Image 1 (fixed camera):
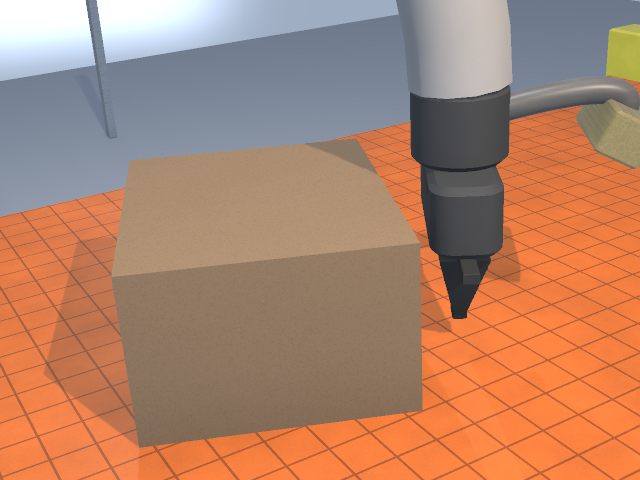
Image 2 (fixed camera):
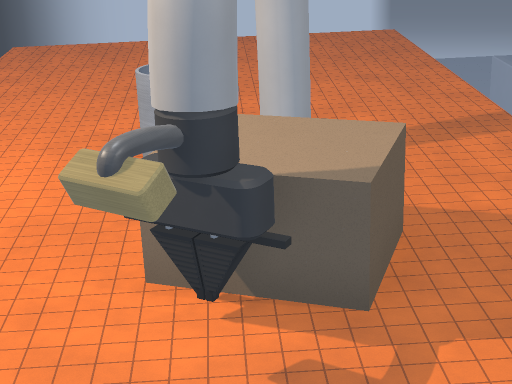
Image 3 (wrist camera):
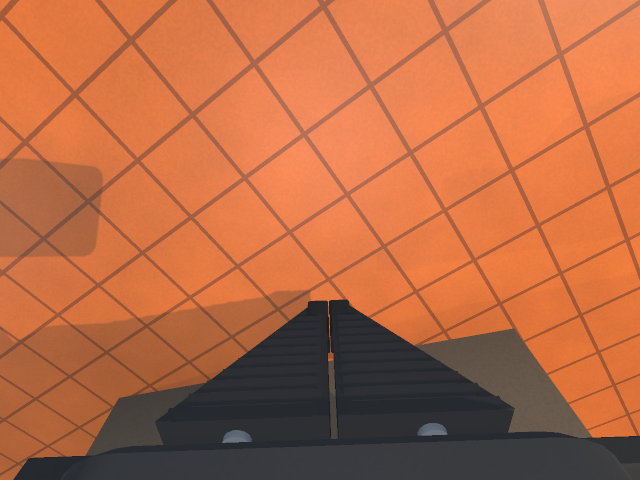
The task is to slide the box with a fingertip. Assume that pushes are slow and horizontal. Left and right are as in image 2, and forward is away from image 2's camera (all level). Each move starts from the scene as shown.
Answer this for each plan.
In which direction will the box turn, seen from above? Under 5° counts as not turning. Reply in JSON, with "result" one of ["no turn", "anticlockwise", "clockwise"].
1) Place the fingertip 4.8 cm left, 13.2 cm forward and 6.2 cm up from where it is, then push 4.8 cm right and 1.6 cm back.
{"result": "no turn"}
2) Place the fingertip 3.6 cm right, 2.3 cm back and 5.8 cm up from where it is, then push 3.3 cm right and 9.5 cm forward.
{"result": "anticlockwise"}
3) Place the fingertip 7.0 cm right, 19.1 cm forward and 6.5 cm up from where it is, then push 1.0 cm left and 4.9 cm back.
{"result": "no turn"}
